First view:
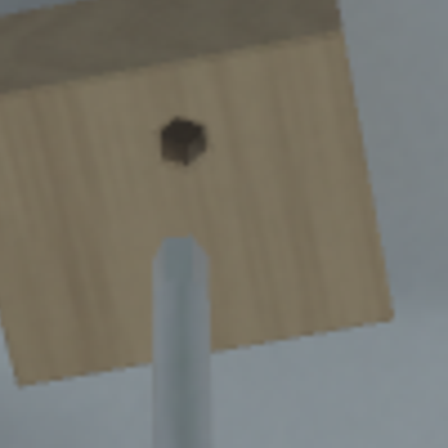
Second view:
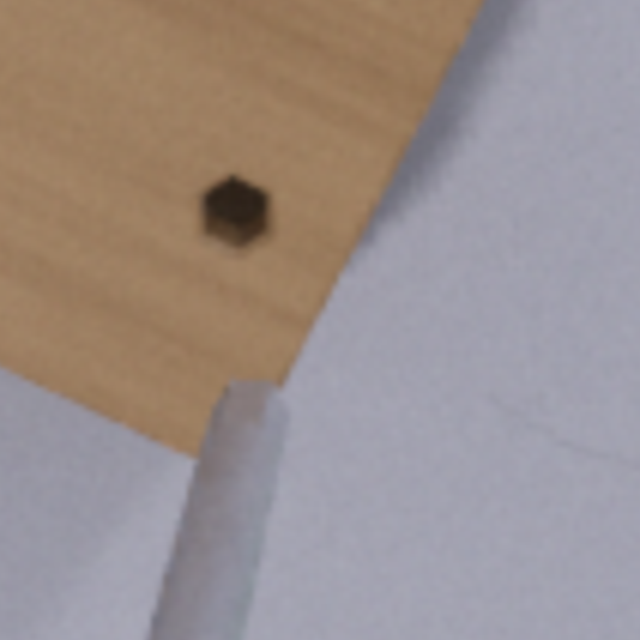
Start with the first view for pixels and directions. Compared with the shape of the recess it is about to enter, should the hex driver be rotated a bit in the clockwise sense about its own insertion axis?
Yes
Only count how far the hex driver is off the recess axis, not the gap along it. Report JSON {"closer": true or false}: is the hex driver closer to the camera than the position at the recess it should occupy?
{"closer": true}
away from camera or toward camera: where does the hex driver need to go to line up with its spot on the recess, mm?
away from camera, 4.1 mm
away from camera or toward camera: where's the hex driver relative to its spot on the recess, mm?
toward camera, 4.1 mm
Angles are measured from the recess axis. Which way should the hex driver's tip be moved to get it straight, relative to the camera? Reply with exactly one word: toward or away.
away
